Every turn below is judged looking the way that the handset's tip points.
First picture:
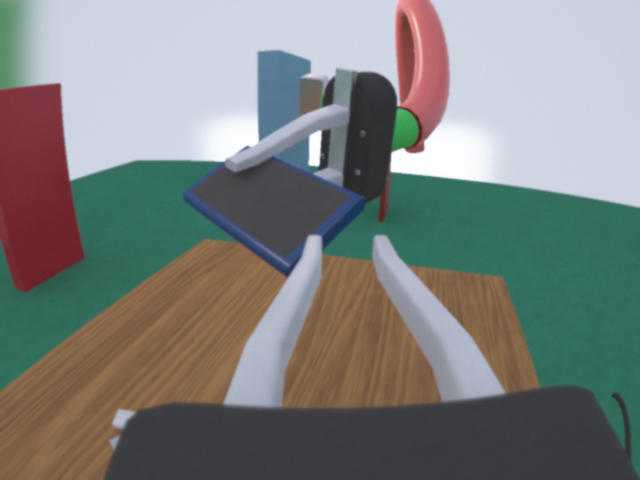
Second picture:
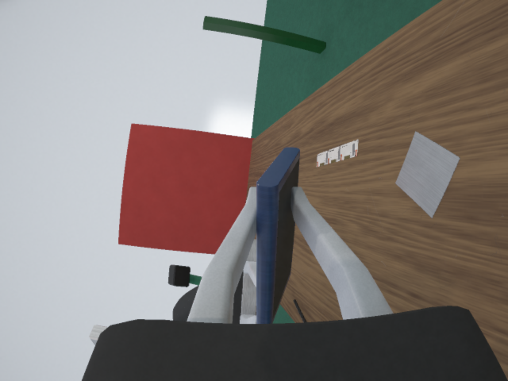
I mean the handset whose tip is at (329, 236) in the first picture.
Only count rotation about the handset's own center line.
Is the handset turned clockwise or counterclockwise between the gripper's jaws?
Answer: Clockwise

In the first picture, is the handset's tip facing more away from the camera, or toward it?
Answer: Toward

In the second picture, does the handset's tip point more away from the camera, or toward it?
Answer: Away
